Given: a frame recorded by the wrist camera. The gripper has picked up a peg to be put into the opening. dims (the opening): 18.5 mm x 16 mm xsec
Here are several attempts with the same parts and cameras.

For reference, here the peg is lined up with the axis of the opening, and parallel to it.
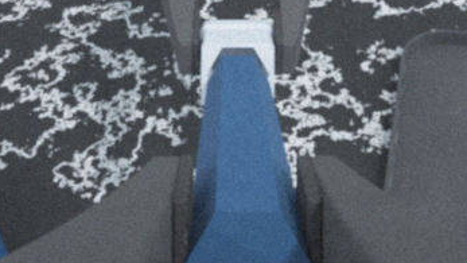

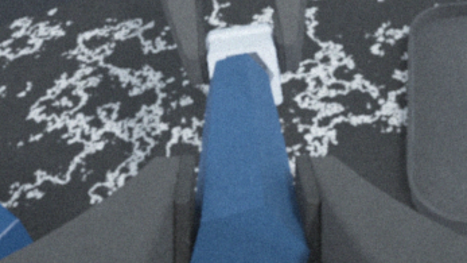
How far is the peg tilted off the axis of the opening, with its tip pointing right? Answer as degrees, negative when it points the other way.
0
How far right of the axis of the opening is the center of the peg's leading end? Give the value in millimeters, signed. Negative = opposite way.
-2.4
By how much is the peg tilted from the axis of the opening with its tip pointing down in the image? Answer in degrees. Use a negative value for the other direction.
0
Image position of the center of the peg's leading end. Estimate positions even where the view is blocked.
x=238, y=82
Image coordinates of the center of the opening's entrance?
x=244, y=78

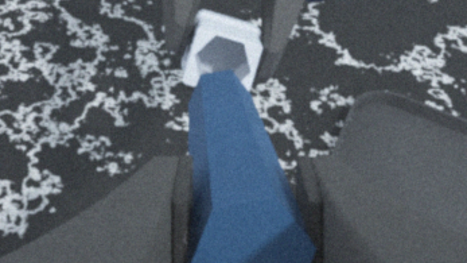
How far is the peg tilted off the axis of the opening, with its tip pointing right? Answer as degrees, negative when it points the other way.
-2
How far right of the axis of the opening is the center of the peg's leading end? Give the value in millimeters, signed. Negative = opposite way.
-1.2
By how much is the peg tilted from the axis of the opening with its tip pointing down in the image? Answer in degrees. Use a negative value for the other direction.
2
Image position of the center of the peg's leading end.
x=219, y=99
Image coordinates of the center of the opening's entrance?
x=222, y=63

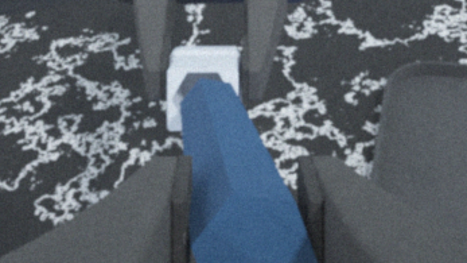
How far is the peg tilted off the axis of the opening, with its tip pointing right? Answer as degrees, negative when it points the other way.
-5
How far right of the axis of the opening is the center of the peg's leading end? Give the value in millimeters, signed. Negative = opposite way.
2.8
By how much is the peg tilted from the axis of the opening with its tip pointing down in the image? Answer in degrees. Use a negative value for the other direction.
2
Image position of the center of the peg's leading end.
x=210, y=107
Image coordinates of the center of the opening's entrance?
x=202, y=99

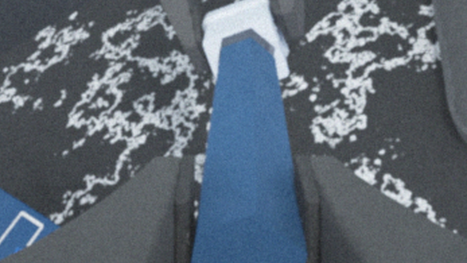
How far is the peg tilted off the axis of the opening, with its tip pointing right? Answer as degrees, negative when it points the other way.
0
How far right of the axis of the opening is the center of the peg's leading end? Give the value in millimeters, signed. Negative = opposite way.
-0.1
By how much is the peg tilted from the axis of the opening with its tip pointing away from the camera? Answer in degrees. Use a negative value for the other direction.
0
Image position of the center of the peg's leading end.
x=245, y=67
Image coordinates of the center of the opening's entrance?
x=245, y=58

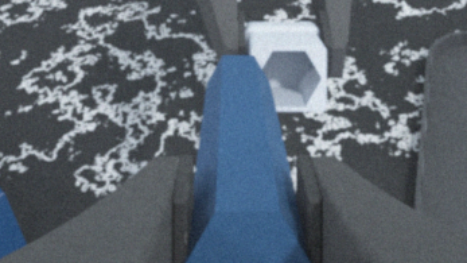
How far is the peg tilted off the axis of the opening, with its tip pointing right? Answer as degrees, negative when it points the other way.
0
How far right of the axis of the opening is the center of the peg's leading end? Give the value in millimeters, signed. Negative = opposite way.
-14.3
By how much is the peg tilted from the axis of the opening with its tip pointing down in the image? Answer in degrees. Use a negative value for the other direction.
0
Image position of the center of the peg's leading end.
x=238, y=82
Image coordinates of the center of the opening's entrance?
x=289, y=78
